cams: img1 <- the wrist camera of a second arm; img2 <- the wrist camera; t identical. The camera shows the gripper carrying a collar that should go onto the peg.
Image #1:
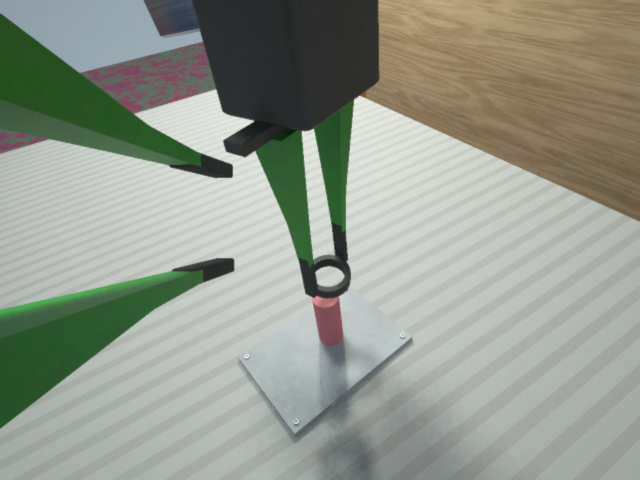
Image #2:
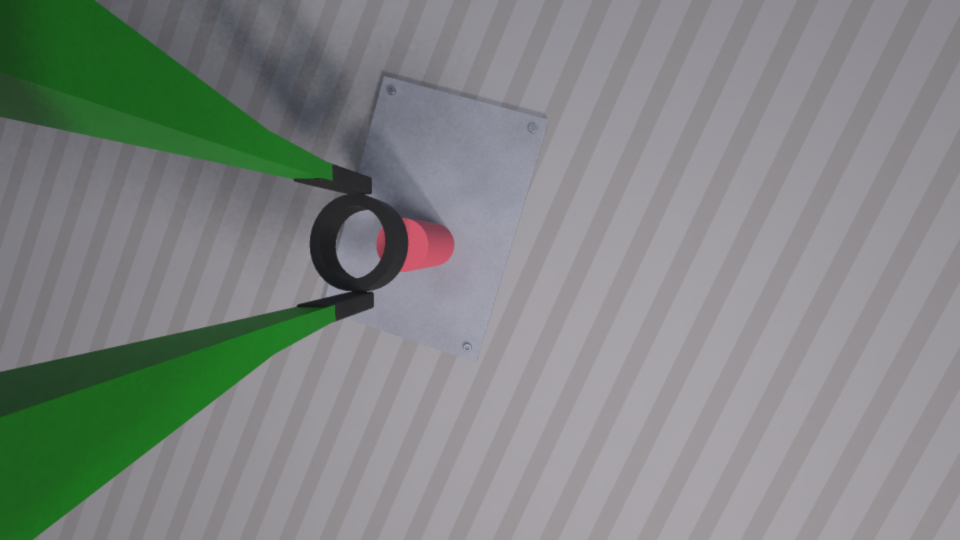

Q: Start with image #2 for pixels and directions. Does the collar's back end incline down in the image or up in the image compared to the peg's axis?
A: up

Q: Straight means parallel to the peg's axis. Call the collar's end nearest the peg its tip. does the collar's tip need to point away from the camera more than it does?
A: yes

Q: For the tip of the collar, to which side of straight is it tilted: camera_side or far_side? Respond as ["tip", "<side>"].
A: ["tip", "camera_side"]

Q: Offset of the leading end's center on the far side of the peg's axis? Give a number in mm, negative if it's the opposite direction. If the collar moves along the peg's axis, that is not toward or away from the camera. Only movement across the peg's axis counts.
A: +5.3

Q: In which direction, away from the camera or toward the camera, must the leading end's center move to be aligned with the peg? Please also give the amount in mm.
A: toward, 5.3 mm

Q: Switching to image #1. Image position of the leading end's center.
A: (328, 279)

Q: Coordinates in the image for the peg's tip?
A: (325, 296)

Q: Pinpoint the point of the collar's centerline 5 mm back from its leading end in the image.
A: (328, 275)

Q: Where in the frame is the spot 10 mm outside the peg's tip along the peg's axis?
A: (324, 287)

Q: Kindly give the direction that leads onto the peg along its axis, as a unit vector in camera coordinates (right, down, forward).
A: [0.11, 0.75, 0.65]

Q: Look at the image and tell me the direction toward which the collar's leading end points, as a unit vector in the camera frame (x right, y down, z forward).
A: [0.05, 0.65, 0.76]

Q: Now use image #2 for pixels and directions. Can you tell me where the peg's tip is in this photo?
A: (402, 245)

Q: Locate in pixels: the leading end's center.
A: (366, 244)

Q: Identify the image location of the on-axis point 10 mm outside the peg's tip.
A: (393, 245)

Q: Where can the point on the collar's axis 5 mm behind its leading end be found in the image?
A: (358, 243)

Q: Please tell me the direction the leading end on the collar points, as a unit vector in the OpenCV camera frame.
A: [0.28, 0.04, 0.96]

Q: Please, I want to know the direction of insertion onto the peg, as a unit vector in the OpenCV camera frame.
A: [0.15, -0.06, 0.99]

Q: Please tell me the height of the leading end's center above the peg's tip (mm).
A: 20.6 mm

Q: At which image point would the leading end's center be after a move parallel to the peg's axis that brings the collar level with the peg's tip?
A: (387, 244)

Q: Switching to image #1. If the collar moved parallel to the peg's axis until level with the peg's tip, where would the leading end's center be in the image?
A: (331, 299)
